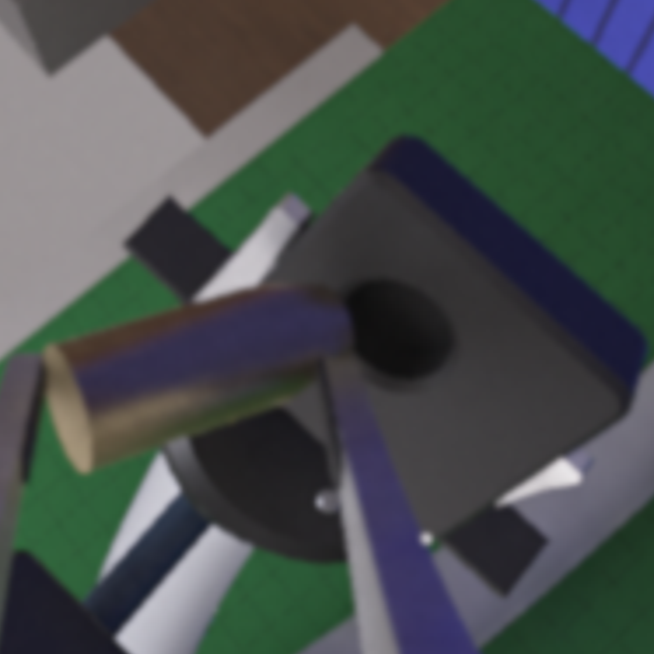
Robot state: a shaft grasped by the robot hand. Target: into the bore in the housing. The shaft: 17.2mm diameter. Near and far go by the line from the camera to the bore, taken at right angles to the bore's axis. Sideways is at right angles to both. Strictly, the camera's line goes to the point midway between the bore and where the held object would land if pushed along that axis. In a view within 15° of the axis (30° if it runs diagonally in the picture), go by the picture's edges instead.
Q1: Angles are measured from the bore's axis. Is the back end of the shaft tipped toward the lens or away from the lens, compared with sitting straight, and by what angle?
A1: Away from the lens, 17°

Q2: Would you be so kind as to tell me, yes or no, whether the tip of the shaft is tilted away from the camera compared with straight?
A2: No

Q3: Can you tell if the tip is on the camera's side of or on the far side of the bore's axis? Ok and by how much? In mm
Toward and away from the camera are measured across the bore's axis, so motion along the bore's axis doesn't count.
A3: Camera's side, 0.2 mm

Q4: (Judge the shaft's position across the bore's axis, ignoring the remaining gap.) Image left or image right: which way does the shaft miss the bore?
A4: Image left

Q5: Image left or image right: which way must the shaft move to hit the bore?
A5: Image right

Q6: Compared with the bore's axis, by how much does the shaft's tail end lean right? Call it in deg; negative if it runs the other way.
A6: -31

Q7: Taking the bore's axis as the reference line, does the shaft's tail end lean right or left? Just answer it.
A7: Left
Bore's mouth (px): (391, 335)
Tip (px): (329, 322)
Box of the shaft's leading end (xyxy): [307, 283, 352, 361]
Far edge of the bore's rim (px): (365, 371)
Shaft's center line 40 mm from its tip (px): (75, 405)
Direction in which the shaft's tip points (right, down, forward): [0.90, -0.21, 0.37]
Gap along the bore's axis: 6.4 mm
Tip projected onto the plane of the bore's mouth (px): (345, 301)
